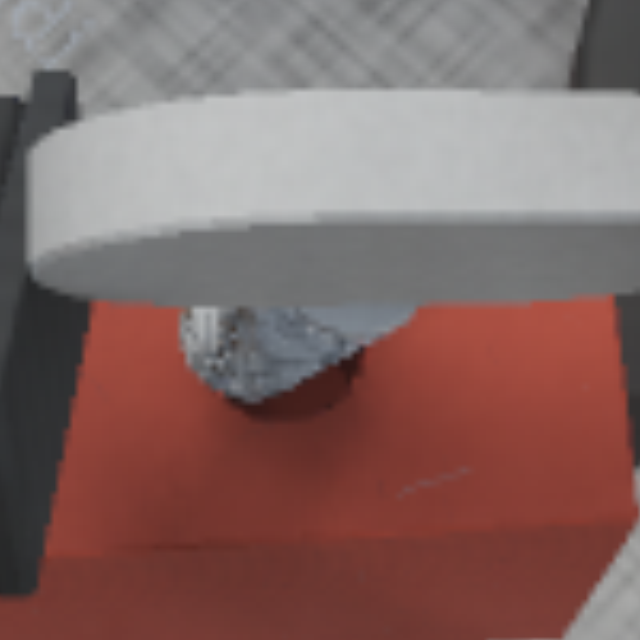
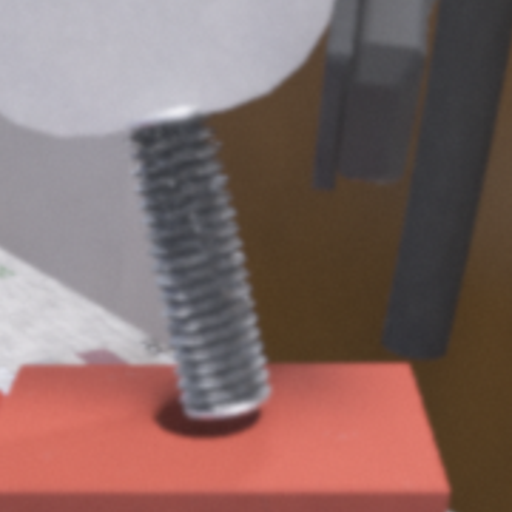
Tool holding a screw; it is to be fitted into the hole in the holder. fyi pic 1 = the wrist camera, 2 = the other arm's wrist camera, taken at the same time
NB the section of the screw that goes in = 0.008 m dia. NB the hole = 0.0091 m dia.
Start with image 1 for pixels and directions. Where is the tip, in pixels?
(248, 327)
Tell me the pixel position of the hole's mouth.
(283, 335)
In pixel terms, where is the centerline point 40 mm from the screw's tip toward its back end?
(445, 185)
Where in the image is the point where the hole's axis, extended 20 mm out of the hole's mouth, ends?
(286, 217)
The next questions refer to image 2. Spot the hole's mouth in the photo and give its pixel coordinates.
(206, 413)
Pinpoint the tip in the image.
(228, 404)
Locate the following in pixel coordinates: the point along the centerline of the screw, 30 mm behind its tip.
(149, 38)
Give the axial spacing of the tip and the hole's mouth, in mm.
1 mm
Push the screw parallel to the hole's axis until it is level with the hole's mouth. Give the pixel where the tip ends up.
(228, 415)
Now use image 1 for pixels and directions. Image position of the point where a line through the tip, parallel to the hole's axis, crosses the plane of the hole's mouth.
(248, 333)
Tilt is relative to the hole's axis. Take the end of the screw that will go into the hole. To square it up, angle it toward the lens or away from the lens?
Toward the lens
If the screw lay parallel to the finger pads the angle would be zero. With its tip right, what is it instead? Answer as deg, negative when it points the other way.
-16.9
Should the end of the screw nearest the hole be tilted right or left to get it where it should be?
right
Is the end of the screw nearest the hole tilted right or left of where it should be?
left
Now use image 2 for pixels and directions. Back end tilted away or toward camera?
away
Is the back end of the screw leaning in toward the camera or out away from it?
away
